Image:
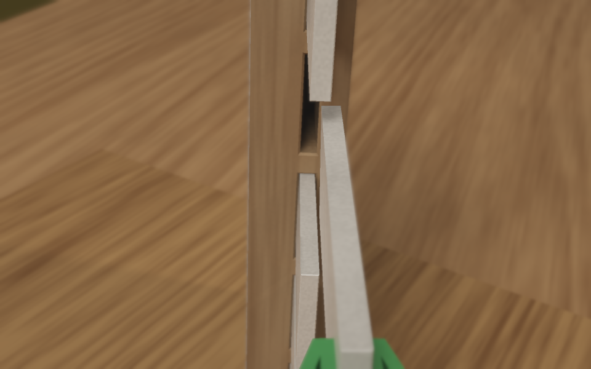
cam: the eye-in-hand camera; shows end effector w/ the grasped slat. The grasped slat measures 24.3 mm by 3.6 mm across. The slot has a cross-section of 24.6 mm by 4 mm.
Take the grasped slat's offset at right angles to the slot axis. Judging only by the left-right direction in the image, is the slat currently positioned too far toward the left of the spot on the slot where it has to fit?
No
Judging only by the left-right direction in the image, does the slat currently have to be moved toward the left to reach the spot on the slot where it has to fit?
Yes
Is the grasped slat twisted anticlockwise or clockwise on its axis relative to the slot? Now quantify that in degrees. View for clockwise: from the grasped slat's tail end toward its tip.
Anticlockwise, 2 degrees
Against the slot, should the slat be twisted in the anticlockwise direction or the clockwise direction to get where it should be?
clockwise
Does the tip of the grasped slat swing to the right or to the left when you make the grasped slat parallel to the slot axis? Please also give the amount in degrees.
0 degrees
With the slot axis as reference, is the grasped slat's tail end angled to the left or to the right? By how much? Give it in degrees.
0 degrees
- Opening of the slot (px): [310, 106]
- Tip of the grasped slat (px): [329, 162]
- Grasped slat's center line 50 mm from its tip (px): [343, 325]
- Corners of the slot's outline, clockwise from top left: [304, 55], [322, 55], [316, 154], [300, 153]
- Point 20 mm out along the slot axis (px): [312, 143]
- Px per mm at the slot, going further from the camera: 4.0
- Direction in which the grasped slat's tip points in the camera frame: [0.00, -0.48, 0.88]
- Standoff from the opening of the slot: 3.0 cm
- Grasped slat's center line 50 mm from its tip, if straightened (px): [343, 325]
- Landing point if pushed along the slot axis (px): [324, 104]
